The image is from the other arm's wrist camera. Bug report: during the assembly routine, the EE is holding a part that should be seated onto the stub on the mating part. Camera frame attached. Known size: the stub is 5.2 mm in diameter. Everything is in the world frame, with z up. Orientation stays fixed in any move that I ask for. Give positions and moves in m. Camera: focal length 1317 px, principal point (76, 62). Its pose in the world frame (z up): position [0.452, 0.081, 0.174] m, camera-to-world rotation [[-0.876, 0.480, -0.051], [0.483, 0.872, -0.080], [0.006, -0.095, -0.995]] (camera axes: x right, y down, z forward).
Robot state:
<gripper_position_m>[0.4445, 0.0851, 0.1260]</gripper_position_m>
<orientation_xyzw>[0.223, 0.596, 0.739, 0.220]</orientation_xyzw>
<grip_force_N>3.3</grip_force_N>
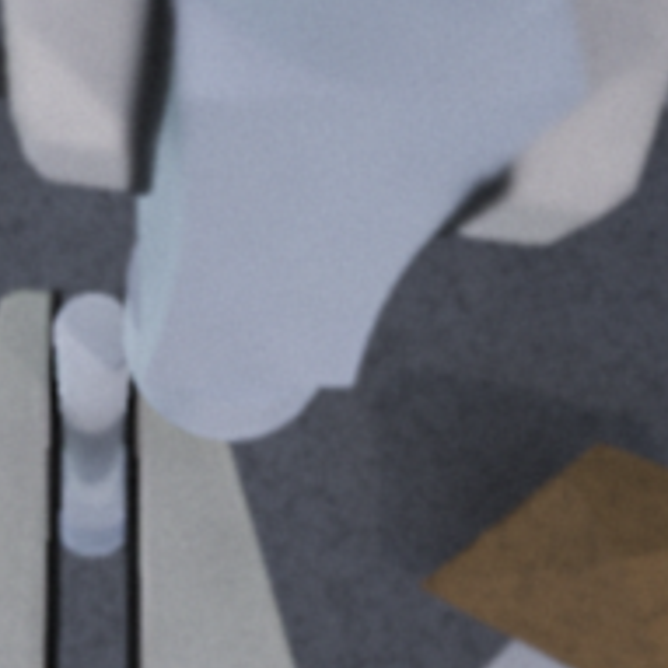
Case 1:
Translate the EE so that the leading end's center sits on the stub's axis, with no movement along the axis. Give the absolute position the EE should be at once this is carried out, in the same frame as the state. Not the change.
[0.4512, 0.0802, 0.1254]
